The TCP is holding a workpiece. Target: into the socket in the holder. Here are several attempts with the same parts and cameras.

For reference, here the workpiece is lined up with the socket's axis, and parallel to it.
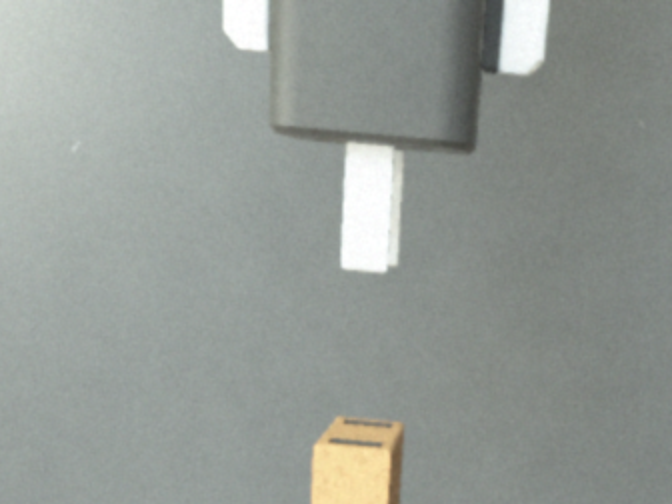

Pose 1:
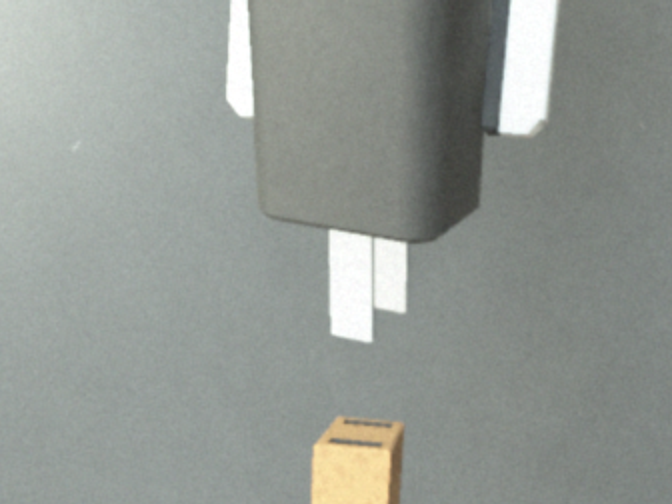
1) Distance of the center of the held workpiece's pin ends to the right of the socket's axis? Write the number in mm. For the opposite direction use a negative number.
0.5
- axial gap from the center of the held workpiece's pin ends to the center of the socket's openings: 16.5 mm

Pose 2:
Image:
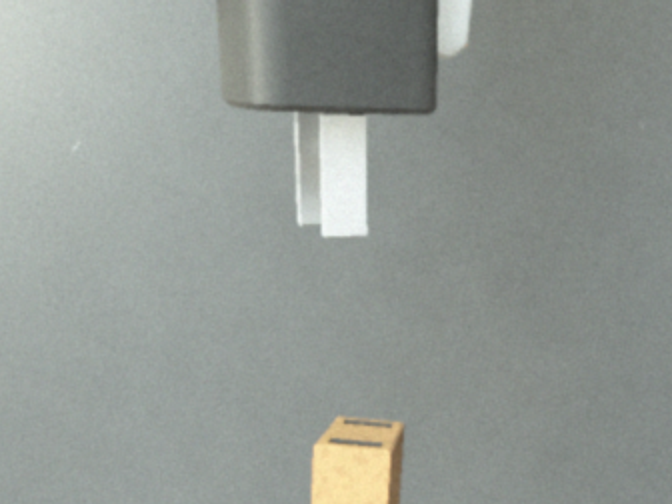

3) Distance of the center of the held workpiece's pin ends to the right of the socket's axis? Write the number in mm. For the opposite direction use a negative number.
-6.1
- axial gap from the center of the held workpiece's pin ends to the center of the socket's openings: 29.6 mm

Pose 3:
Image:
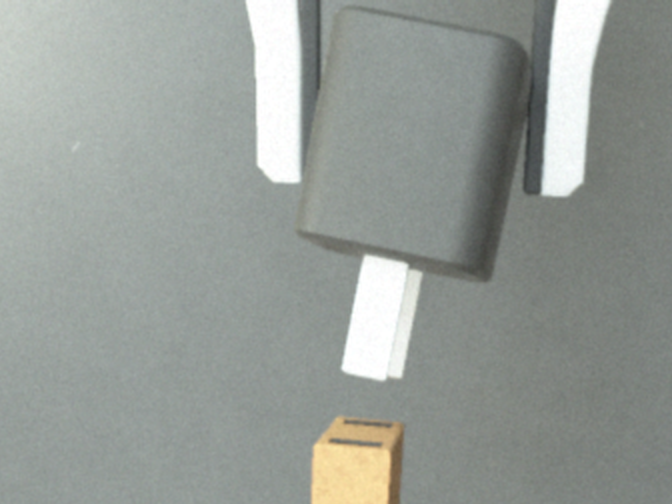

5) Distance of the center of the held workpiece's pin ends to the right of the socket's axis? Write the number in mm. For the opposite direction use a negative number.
1.3
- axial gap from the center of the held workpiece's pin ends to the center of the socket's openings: 9.2 mm

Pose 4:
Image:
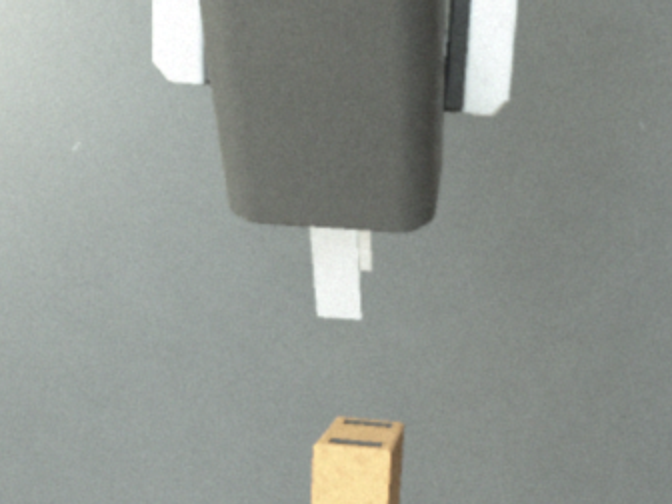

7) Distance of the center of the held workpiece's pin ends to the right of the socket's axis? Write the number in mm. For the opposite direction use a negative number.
-3.5
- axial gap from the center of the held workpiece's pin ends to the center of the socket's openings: 21.0 mm

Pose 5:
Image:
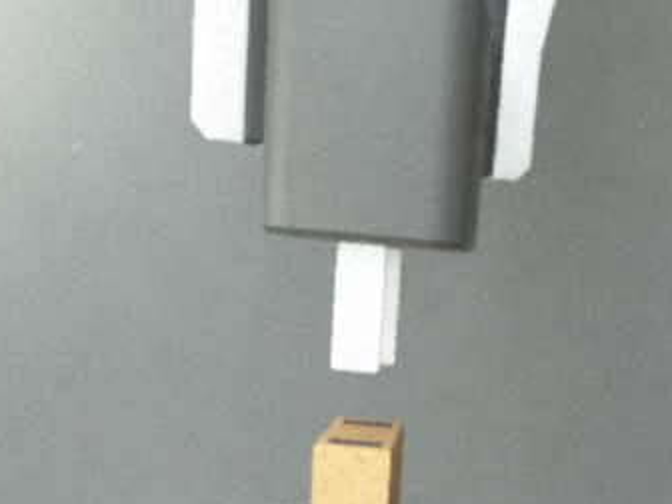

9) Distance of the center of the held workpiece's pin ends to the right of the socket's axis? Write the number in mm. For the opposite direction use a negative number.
-0.1
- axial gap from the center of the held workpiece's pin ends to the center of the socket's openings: 11.8 mm

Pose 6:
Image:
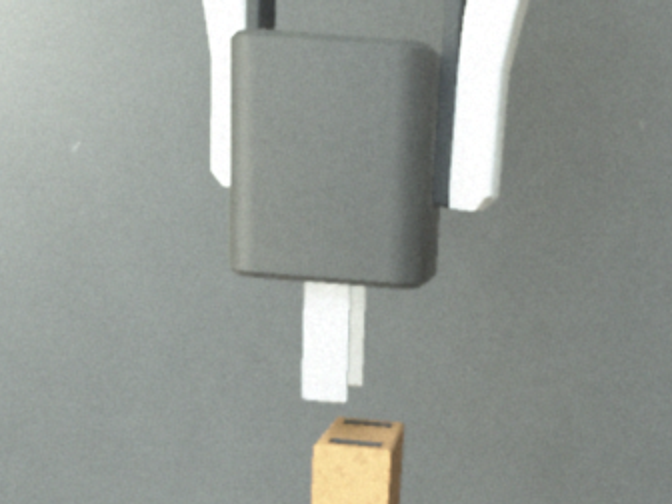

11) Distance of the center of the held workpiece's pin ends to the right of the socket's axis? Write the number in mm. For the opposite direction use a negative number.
-4.5
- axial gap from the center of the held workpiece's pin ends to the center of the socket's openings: 6.2 mm

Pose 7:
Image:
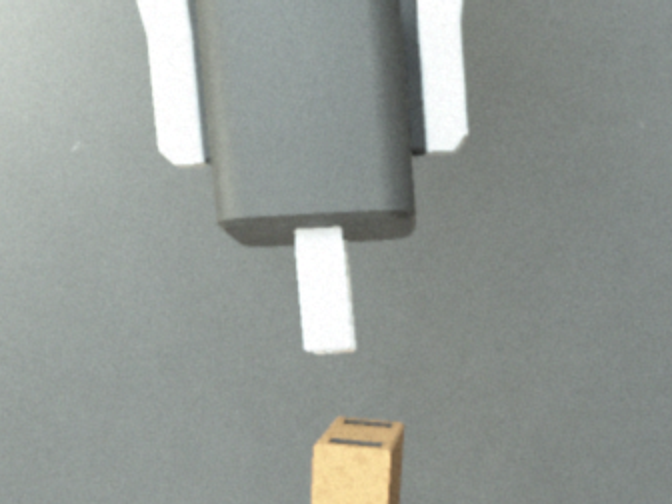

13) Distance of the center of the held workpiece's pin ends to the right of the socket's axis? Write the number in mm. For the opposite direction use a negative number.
-5.1
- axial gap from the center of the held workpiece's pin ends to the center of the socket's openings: 12.7 mm
